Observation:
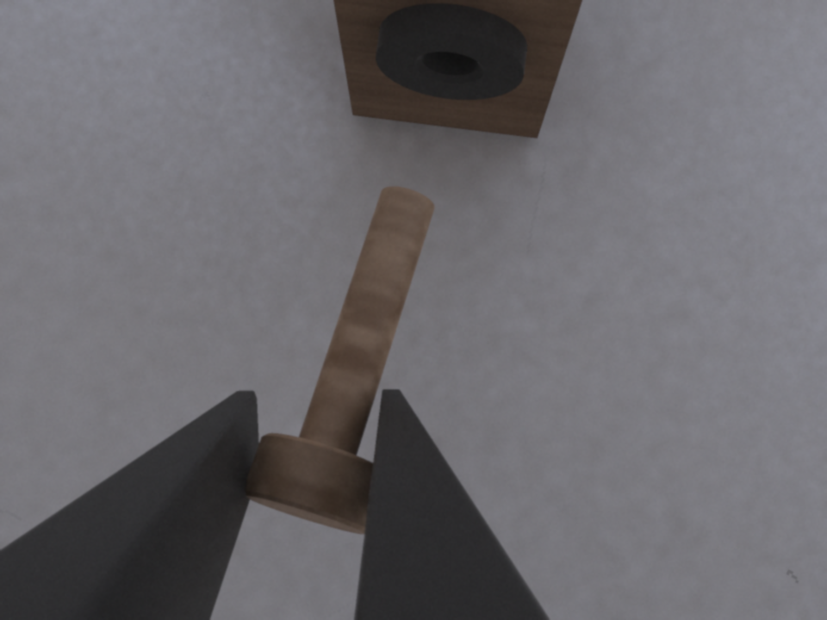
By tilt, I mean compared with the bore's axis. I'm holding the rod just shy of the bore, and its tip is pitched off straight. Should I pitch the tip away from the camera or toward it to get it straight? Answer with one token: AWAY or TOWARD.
TOWARD

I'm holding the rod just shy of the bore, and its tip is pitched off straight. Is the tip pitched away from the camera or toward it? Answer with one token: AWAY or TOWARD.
AWAY

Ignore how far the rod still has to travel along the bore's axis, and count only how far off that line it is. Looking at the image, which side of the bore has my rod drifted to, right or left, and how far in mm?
Left, 3 mm

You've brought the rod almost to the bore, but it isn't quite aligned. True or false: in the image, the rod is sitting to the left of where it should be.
True

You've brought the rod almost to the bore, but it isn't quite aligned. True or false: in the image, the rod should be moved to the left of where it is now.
False

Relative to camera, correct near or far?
Near

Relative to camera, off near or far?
Far

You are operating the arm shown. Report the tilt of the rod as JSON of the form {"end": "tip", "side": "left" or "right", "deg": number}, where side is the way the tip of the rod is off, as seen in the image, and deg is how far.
{"end": "tip", "side": "right", "deg": 9.2}

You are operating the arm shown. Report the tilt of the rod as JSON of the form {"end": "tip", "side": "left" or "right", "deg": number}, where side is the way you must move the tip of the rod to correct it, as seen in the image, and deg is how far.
{"end": "tip", "side": "left", "deg": 9.2}
